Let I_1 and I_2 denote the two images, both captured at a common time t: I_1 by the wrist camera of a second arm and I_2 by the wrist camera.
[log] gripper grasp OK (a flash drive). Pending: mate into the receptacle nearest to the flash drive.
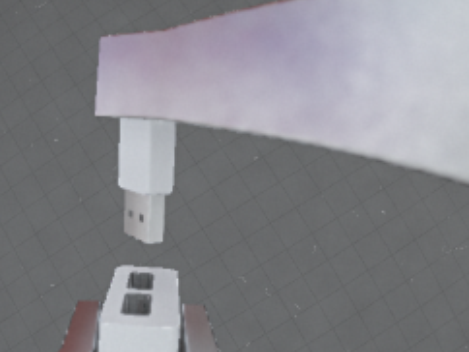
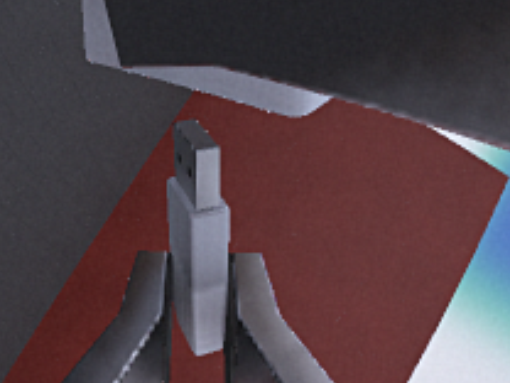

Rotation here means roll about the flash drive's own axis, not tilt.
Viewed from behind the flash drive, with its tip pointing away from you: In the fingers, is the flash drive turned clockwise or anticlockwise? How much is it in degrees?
Clockwise, 21°

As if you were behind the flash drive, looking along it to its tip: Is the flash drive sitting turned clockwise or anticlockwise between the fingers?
Clockwise
